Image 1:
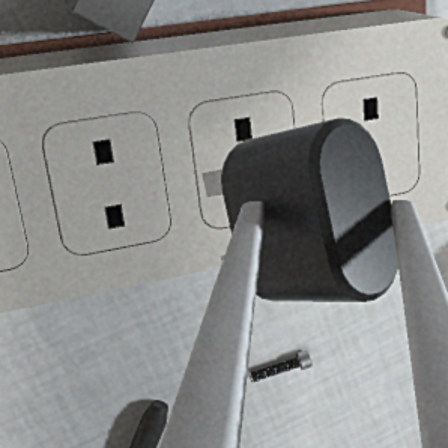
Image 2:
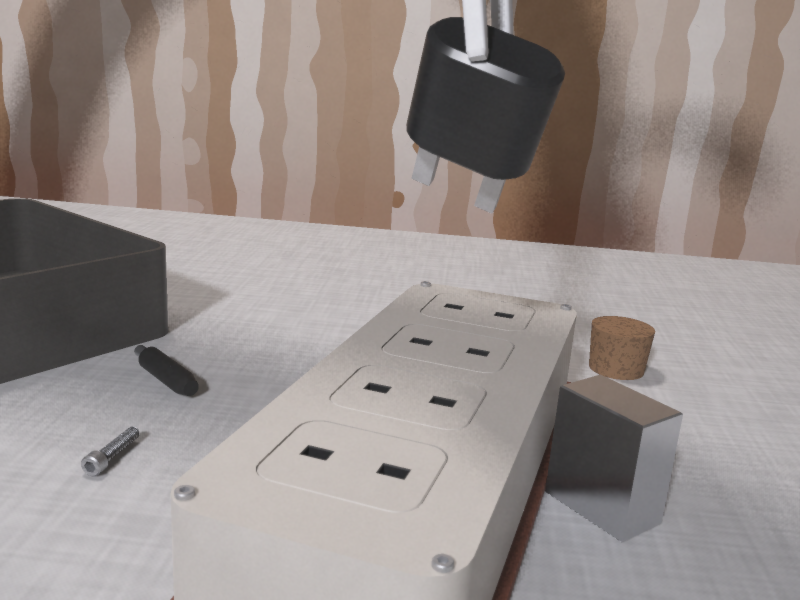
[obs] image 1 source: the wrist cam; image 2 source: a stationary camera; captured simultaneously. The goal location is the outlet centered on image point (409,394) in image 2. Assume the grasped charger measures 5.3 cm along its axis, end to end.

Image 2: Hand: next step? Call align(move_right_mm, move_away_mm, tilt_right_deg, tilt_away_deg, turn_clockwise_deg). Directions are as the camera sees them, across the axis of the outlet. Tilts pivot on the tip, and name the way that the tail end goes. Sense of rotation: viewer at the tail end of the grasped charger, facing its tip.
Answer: align(-8.6, -21.7, -9, 29, -1)
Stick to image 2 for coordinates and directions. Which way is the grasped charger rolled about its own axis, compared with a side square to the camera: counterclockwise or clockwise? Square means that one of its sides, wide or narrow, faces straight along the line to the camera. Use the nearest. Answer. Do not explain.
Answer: clockwise
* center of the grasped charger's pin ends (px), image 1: (218, 225)
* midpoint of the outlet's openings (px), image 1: (246, 161)
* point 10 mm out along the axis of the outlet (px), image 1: (254, 168)
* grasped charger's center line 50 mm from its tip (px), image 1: (352, 210)
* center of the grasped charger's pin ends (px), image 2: (453, 193)
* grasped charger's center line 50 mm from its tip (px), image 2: (494, 55)
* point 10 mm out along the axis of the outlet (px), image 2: (412, 365)
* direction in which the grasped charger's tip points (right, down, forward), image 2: [-0.18, 0.65, 0.74]
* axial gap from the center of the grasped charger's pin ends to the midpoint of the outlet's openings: 61.4 mm
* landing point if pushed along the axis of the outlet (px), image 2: (438, 369)
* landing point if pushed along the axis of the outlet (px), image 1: (177, 165)
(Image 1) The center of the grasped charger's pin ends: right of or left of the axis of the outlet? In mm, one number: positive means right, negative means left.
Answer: -23.3
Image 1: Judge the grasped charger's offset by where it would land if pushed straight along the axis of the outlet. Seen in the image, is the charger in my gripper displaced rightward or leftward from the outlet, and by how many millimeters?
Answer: Leftward, 23.3 mm
